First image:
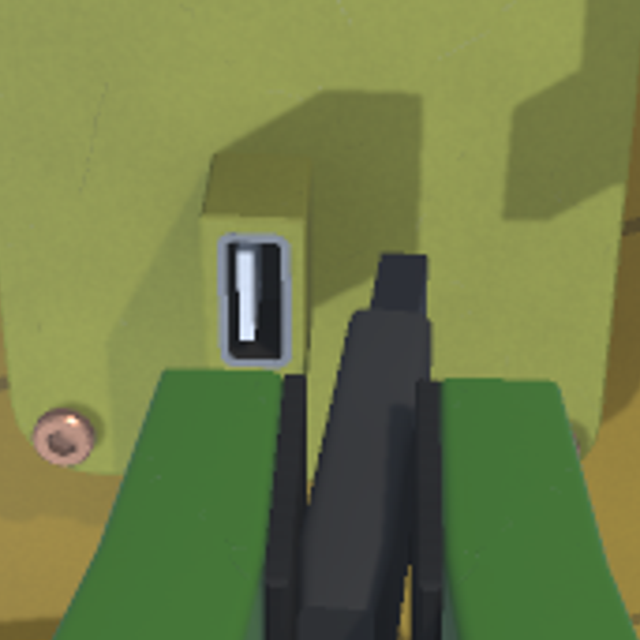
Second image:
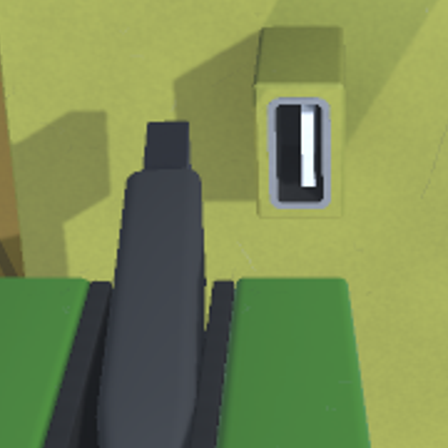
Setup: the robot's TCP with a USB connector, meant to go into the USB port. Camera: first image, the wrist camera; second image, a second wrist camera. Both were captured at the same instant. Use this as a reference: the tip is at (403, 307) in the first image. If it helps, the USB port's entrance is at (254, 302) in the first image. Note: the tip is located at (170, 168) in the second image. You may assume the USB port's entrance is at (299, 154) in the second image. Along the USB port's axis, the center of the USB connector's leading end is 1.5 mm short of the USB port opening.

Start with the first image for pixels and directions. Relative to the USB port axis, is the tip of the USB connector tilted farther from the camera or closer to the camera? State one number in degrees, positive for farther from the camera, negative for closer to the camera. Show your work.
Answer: If it were straight, the USB connector would be seen about 29° from end-on
It's seen about 32° from end-on
Its tail end leans 32 - 29 = 3° farther from the camera, so its tip points closer to the camera
Answer: -3

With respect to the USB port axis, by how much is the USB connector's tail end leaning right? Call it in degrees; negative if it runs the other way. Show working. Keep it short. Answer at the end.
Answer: Tip at (403, 307)
30 mm back along its center line: (368, 494)
If it were straight, that would be at (401, 485)
The difference has a component of 32.7 px left
At about 12.07 px/mm, that's 32.7 / 12.07 = 2.7 mm
Its tail end leans asin(2.7 / 30) = 5° that way, so its tip points right
Answer: -5

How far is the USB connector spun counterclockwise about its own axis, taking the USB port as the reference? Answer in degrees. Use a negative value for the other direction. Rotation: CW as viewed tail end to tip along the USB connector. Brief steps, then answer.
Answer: Across its tip, its midline runs from (379, 305) to (426, 309)
Matched to the USB port, that would run from (379, 305) to (426, 309)
So it's rolled about 0°
Answer: 0
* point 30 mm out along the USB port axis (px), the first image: (231, 478)
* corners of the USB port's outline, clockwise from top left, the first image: (225, 241), (281, 243), (282, 360), (229, 358)
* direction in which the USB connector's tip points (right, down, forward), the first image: [0.05, -0.64, 0.77]
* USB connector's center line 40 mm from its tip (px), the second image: (154, 425)
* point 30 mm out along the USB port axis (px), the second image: (289, 337)
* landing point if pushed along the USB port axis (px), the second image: (172, 161)
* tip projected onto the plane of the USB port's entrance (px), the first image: (403, 300)

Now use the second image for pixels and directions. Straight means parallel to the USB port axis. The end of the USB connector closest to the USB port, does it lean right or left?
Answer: It leans left.

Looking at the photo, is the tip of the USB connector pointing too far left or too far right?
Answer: It's pointing too far left.
